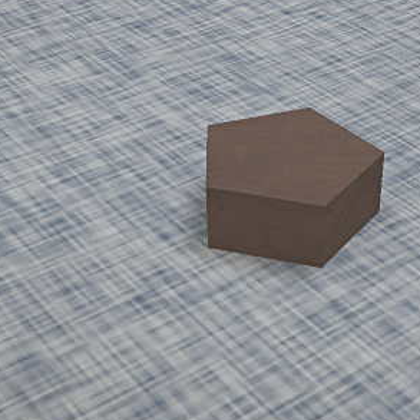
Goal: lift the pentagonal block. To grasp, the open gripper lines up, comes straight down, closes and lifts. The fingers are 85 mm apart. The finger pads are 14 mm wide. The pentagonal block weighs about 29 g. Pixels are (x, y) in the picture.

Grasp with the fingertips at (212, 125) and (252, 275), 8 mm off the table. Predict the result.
It's held firmly, and lifts cleanly.
